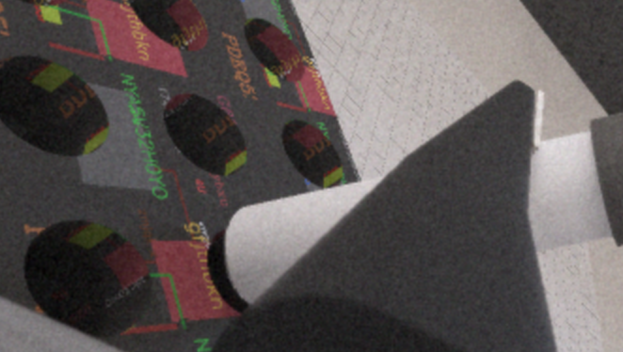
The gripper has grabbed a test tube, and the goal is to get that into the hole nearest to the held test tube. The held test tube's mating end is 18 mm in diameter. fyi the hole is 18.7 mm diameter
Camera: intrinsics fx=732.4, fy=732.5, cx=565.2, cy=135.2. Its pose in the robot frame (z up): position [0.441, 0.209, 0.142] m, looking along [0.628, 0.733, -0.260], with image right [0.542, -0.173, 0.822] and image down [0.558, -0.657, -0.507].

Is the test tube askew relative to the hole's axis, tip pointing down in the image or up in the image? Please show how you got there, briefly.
Tip at [251, 257]
50 mm back along its center line: [523, 199]
If it were straight, that would be at [474, 111]
The difference has a component of 102.5 px down in the image
At about 6.07 px/mm, that's 102.5 / 6.07 = 16.9 mm
Its rear end leans asin(16.9 / 50) = 20° that way, so its tip points up in the image
Answer: Up
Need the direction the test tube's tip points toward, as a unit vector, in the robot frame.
[-0.34, 0.11, -0.94]
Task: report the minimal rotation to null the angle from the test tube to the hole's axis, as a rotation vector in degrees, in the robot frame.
[-6, -20, 0]
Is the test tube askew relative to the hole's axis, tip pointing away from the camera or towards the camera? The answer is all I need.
Towards
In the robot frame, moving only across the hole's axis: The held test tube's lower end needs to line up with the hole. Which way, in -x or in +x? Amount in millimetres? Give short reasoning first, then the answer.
Move down in the image ≈ 2.3 mm, along [0.81, -0.58, 0.00]
Move away from the camera ≈ 2.7 mm, along [0.58, 0.81, 0.00]
x: 2.3 × 0.81 + 2.7 × 0.58 = 3.4 mm
Answer: +x, 3.4 mm
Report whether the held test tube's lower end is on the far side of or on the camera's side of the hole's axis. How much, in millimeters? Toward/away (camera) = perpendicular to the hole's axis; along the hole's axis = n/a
Camera's side, 2.7 mm
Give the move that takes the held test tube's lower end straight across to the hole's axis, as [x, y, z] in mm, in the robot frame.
[3.4, 0.9, 0.0]
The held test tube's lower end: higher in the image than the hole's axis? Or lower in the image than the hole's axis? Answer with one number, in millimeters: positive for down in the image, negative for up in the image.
-2.3
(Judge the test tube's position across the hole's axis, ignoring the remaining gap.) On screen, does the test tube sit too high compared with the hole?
Yes
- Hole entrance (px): [251, 272]
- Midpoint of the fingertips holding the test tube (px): [600, 175]
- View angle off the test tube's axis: 59°
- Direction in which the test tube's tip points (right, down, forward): [-0.97, 0.21, 0.11]
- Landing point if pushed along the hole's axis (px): [234, 268]
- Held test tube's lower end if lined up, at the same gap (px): [267, 262]
